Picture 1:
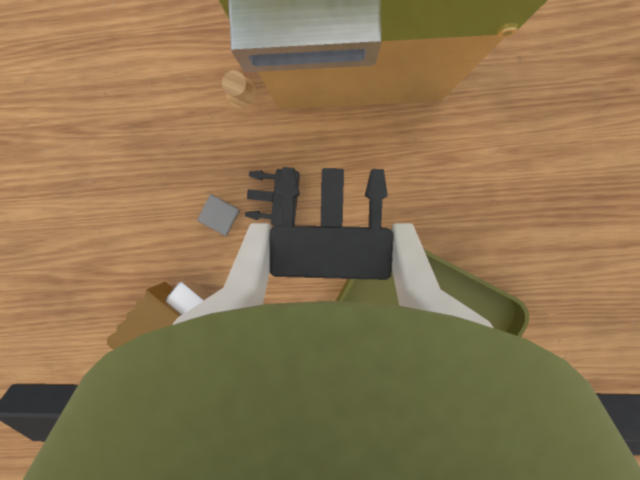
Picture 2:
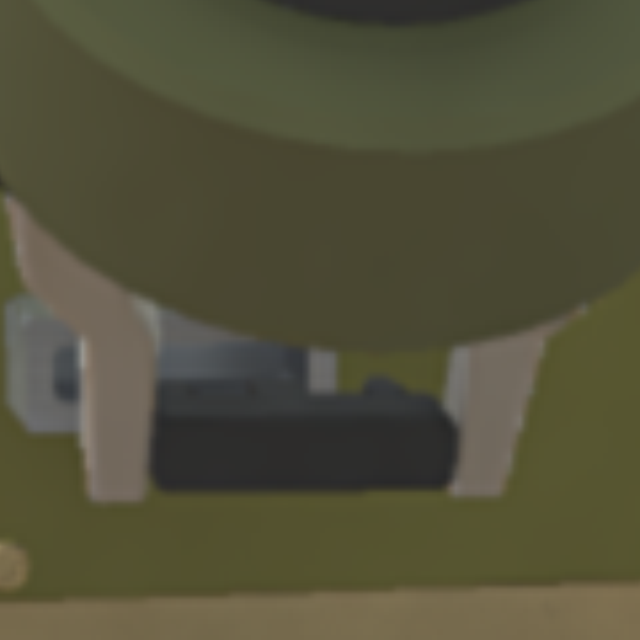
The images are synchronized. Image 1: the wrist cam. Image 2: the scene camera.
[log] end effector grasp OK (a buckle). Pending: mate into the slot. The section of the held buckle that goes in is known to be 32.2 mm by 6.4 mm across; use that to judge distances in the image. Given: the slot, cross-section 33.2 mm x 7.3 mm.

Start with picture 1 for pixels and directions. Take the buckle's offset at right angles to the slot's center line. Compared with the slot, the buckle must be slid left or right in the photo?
Left
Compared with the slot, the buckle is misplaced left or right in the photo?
Right
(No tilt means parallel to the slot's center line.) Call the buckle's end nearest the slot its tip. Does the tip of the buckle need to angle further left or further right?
Further left
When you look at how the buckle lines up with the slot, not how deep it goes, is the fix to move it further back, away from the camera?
Yes
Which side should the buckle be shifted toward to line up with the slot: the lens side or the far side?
the far side
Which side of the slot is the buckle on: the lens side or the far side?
the lens side
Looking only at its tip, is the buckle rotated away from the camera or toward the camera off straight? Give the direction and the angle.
Toward the camera, 2°
